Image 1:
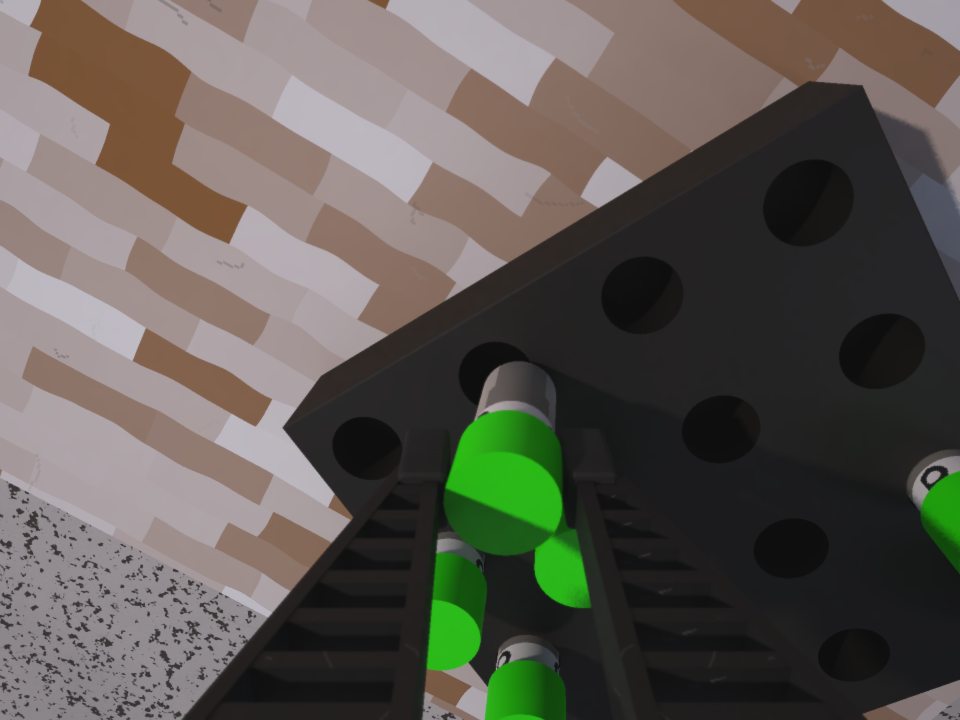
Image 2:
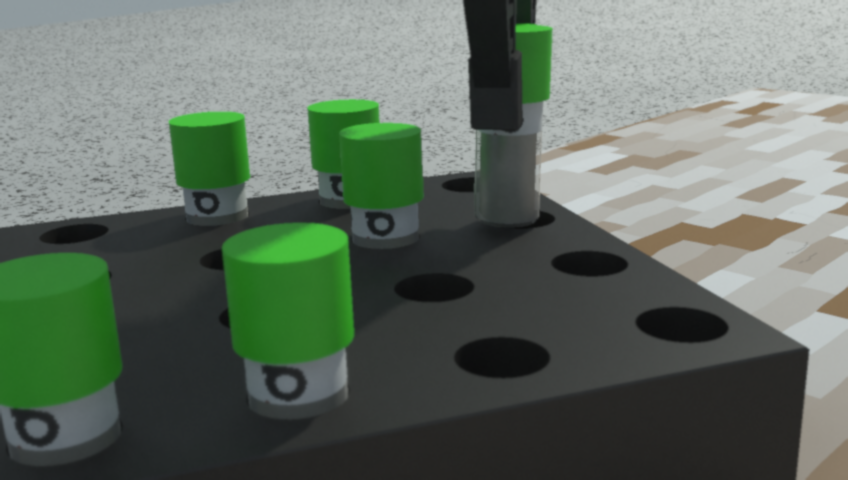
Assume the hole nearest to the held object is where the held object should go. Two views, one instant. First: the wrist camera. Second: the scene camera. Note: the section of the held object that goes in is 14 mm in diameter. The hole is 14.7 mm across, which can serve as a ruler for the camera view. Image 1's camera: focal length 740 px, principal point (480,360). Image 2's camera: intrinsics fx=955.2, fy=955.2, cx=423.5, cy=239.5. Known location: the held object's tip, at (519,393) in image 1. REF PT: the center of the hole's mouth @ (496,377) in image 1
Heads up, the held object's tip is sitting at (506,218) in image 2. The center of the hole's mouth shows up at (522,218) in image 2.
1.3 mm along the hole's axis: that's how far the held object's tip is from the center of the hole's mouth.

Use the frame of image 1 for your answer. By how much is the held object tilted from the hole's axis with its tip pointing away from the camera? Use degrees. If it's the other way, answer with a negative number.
2
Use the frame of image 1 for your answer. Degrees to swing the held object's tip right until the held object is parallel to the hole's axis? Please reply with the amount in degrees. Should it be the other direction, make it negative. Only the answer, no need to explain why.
-1
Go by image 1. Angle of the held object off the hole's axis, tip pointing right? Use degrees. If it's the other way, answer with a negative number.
1
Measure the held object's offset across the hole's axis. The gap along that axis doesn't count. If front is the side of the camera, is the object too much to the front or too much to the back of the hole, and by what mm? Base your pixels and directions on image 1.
Too much to the back, 2.1 mm.
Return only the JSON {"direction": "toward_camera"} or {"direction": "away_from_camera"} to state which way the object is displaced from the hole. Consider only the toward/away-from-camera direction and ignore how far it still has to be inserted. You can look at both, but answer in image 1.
{"direction": "away_from_camera"}
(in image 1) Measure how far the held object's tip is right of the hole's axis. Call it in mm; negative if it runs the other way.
4.9
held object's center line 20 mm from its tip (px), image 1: (512,439)
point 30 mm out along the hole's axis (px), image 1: (481,452)
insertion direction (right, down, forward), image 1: [0.10, -0.37, 0.92]
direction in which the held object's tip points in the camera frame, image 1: [0.11, -0.34, 0.93]
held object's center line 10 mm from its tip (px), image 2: (507,174)
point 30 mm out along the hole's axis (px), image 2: (521,83)
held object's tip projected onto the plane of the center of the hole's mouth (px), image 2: (506,224)
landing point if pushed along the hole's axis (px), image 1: (519,390)
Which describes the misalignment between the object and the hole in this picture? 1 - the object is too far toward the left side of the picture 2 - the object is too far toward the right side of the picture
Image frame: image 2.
1
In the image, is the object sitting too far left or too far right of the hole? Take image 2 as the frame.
Left
